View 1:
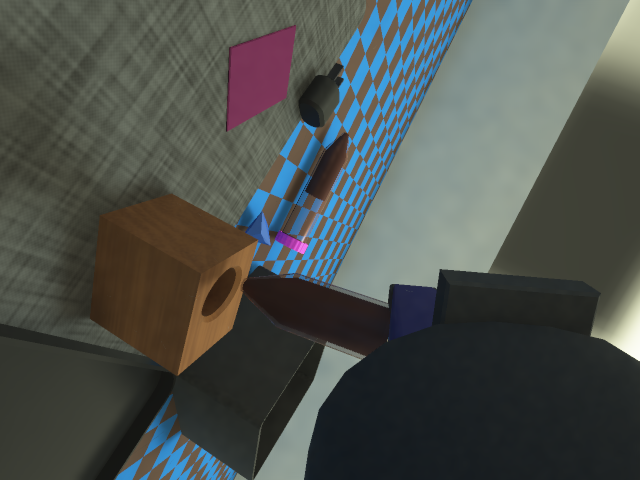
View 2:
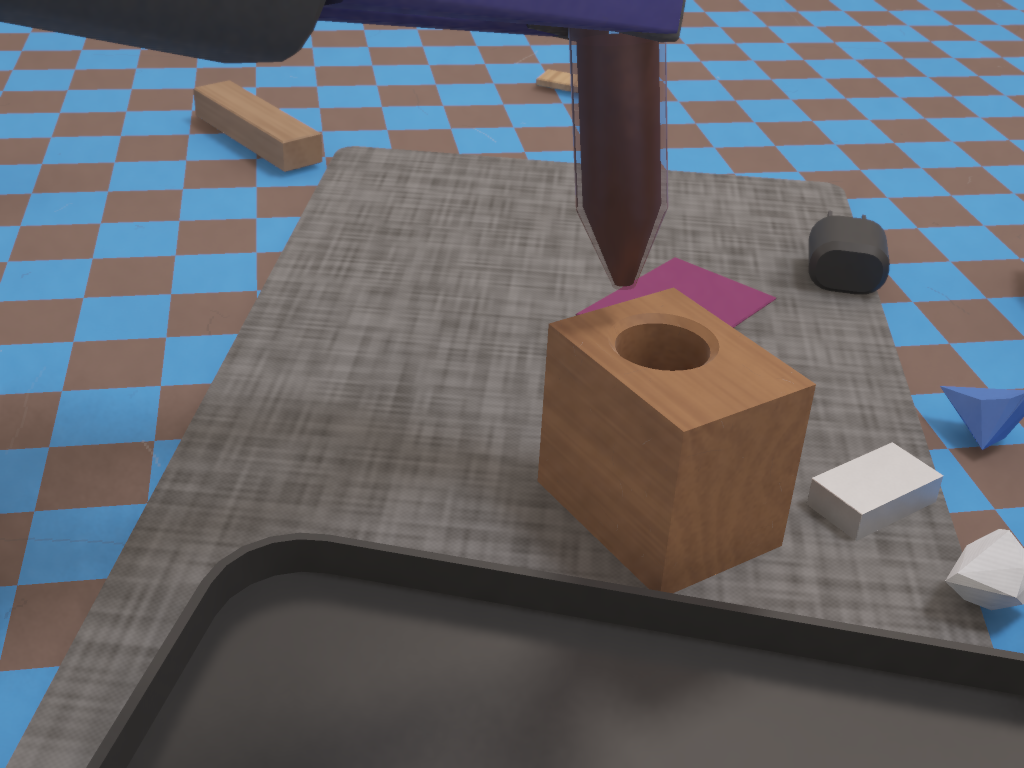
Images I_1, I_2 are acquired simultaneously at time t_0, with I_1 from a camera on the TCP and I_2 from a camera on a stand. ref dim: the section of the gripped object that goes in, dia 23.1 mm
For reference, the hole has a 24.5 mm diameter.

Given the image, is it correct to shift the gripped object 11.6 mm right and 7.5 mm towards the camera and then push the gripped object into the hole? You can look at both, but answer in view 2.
No. Tilt the gripped object's tail end 7° right and 9° towards the camera, pivoting on its tip. Then make that move, and slide it straight in.
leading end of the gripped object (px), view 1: (244, 284)
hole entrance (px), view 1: (222, 294)
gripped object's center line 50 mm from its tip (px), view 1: (356, 324)
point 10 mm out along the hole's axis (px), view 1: (241, 304)
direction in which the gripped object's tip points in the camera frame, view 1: [-0.91, -0.27, 0.30]
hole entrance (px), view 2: (663, 340)
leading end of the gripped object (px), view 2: (624, 286)
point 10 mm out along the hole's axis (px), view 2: (667, 306)
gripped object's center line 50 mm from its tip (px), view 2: (618, 89)
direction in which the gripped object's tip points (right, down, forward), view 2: [0.06, 0.92, 0.40]
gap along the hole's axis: 10.4 mm
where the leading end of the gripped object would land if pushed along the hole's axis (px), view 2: (620, 321)
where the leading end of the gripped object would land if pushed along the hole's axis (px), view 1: (223, 273)
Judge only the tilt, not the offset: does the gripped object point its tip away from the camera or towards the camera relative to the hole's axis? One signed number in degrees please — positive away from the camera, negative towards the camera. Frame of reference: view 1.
7
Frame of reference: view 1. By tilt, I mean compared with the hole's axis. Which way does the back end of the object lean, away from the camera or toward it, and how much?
Toward the camera, 7 degrees.
